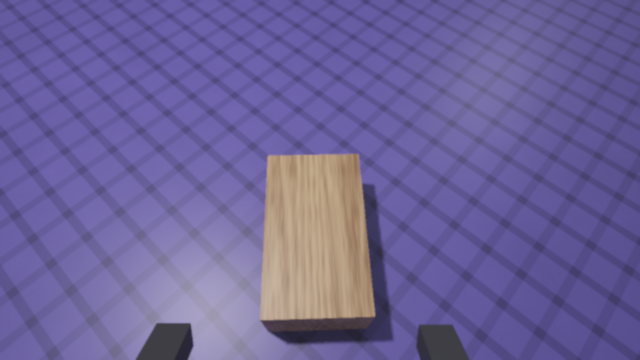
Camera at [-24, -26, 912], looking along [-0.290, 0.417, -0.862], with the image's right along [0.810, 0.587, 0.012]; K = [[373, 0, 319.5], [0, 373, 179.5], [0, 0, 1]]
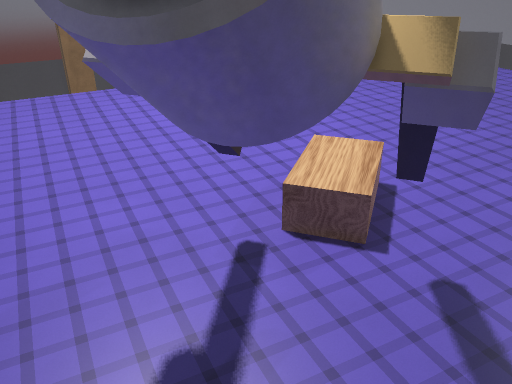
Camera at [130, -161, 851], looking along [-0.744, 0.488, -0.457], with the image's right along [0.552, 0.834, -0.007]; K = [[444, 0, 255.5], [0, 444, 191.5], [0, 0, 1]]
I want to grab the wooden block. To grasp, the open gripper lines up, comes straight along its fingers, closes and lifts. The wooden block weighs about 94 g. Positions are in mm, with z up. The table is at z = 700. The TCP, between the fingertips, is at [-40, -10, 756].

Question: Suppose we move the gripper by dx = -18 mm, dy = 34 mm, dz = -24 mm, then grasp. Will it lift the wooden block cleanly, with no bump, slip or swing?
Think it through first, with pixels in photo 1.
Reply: Open fingertips: [230, 258] and [406, 259]
Their height above the table: 32 mm
Way in: clear.
The fingers overlap it by 8 mm from their tips.
Width at the pads: 52 mm
Once gripped, the pads press on it head-on.
Weight: about 94 g
Center of mass: [315, 238]
The pads can hold that.
Answer: Yes

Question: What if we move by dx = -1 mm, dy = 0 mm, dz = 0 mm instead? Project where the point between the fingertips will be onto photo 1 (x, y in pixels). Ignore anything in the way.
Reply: [304, 332]

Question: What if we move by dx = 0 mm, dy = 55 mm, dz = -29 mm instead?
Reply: [370, 250]
